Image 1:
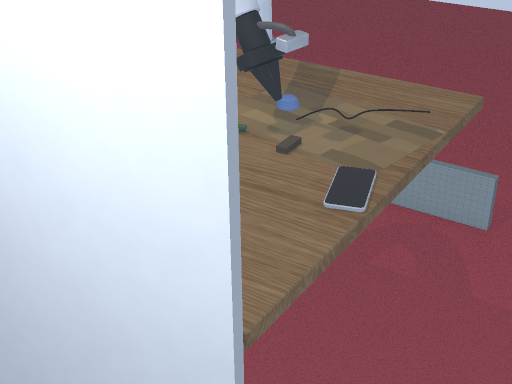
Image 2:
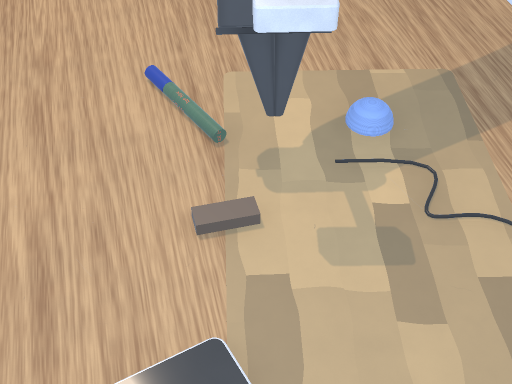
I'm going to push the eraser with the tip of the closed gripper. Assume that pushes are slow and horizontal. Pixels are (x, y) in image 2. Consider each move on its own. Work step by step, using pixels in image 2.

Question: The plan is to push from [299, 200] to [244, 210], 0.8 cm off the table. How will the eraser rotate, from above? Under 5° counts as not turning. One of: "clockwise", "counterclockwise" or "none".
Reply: Center of mass: [225, 215]
The line of the push goes through the center of mass.
That leaves almost no lever to turn it.
Answer: none

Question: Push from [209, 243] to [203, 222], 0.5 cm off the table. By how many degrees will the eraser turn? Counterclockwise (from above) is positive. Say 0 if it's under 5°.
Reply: Center of mass: [225, 215]
Looking along the push, its line passes 2.1 cm left of the center of mass.
Pushing on the left turns it clockwise.
Answer: -31

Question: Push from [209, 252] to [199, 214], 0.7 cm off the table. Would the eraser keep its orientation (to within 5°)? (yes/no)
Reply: Center of mass: [225, 215]
Looking along the push, its line passes 2.3 cm left of the center of mass.
Pushing on the left turns it clockwise.
Answer: no

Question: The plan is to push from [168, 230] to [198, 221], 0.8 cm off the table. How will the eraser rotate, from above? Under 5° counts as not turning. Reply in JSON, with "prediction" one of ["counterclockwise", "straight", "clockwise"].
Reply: Center of mass: [225, 215]
The line of the push goes through the center of mass.
That leaves almost no lever to turn it.
Answer: {"prediction": "straight"}
